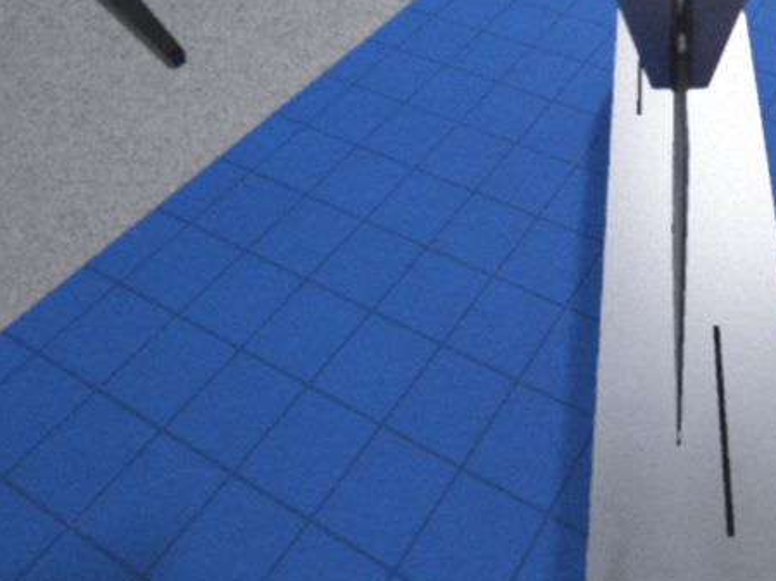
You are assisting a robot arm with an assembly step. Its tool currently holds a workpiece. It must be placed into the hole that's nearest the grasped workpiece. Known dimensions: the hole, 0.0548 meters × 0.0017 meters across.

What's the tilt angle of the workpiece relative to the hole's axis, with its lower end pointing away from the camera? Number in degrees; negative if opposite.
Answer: 0.0
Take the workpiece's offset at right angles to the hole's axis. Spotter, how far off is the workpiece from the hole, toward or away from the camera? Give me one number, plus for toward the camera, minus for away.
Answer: -1.6 mm
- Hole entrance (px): (722, 419)
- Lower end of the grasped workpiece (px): (675, 326)
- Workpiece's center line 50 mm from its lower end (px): (678, 179)
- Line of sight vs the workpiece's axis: 31.5 degrees
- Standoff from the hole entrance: 39.4 mm
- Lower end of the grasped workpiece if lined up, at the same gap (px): (731, 337)
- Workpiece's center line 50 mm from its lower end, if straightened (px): (678, 179)
